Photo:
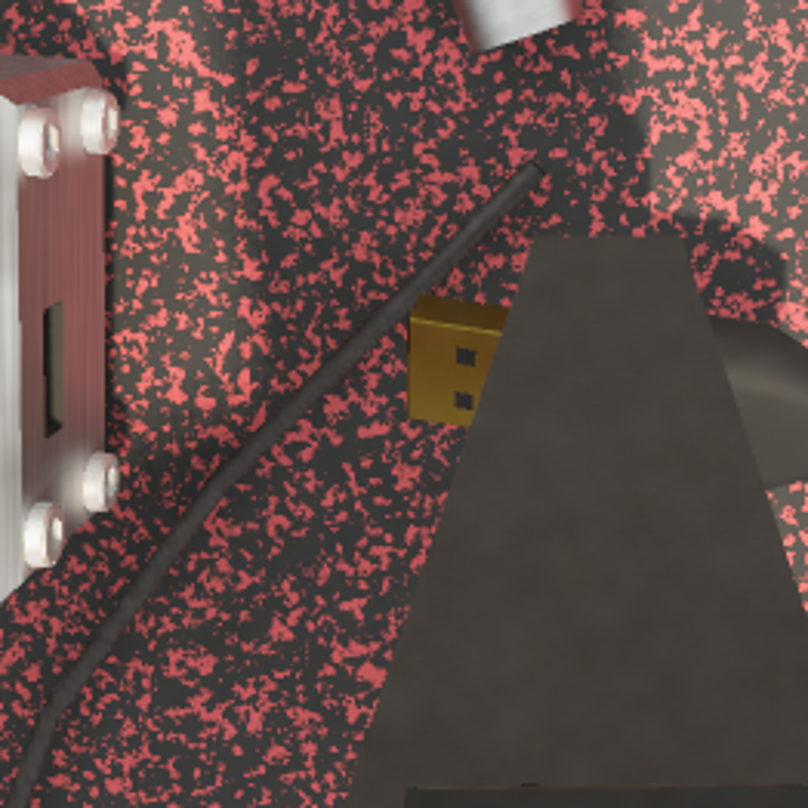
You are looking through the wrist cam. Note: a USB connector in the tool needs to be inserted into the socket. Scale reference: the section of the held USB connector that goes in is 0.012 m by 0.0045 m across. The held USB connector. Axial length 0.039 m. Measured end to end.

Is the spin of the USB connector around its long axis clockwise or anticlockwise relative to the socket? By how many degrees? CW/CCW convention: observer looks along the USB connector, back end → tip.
anticlockwise, 23 degrees

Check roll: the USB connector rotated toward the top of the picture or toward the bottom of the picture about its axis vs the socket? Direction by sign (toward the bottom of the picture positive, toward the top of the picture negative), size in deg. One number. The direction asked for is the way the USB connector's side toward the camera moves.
23

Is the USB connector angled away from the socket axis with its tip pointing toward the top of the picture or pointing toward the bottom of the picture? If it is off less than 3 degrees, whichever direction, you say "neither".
up

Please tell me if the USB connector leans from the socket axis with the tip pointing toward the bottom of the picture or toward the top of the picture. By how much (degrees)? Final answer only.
up, 5 degrees
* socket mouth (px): [53, 369]
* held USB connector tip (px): [412, 356]
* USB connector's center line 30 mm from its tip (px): [721, 405]
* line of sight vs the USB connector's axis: 79 degrees
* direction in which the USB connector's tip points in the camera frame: [-0.99, -0.16, 0.06]
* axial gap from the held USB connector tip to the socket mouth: 34.1 mm
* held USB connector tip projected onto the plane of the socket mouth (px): [59, 329]
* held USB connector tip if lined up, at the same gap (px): [408, 396]
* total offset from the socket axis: 4.0 mm
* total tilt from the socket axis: 5 degrees
